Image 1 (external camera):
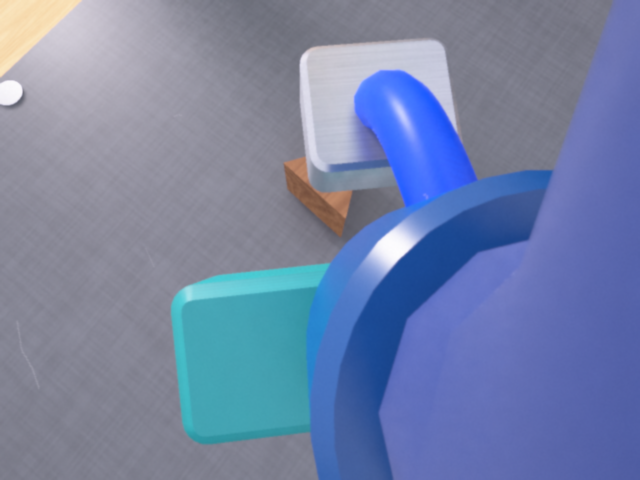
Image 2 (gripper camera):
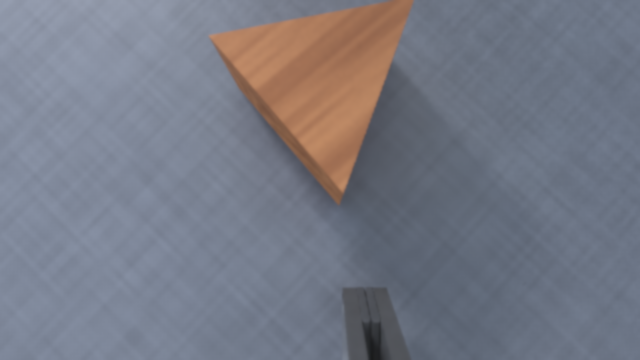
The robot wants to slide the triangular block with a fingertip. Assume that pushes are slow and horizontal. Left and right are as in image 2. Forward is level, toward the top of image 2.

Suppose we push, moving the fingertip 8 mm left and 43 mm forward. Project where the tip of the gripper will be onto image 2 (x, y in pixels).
(334, 161)

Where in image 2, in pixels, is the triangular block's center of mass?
(322, 98)

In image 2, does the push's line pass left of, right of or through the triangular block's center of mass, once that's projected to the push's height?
Through it

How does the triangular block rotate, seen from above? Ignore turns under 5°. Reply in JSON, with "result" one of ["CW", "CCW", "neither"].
{"result": "neither"}

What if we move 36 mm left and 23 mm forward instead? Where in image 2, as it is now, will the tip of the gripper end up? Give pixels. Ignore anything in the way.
(233, 232)

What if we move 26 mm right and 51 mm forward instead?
(454, 132)
